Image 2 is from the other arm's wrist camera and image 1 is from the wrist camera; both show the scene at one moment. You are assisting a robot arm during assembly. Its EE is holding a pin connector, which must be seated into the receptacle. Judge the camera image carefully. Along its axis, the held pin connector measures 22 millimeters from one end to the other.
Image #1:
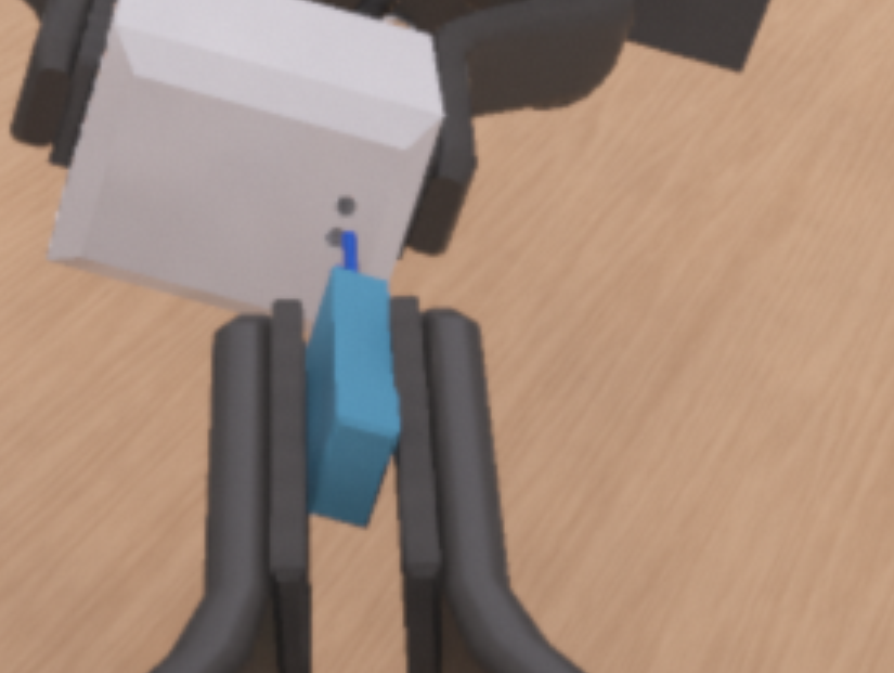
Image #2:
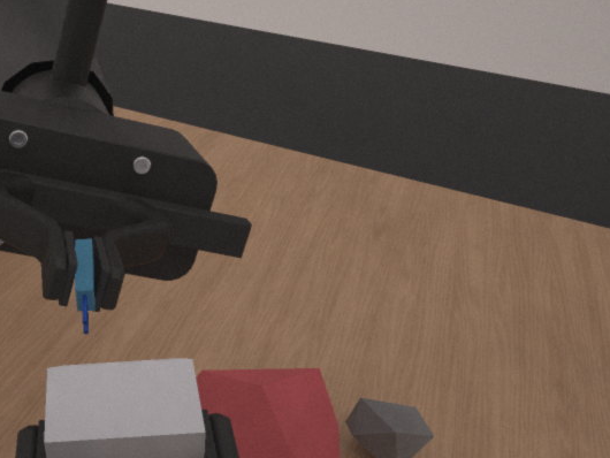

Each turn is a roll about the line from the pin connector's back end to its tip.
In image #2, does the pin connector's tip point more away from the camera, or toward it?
toward

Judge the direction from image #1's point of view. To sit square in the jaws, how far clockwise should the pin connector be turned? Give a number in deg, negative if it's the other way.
-19

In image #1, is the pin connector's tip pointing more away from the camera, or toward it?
away
